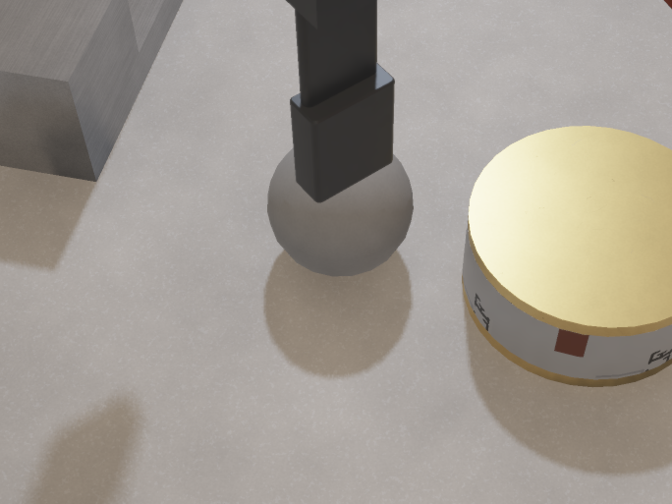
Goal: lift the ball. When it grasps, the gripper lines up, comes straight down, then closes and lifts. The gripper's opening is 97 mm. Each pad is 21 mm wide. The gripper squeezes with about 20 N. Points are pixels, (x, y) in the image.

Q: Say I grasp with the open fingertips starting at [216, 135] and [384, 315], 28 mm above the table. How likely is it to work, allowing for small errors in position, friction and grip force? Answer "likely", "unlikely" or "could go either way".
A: likely
